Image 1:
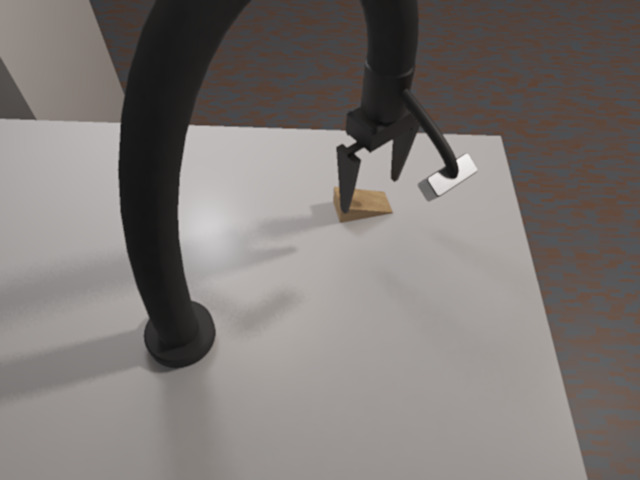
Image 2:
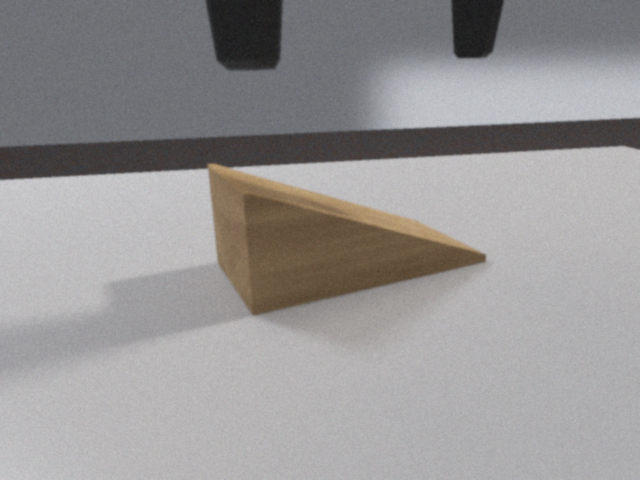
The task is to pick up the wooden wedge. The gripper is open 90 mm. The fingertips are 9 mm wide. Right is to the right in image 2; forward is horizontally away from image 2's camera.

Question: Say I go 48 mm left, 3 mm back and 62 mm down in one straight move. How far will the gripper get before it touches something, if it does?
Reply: About 62 mm
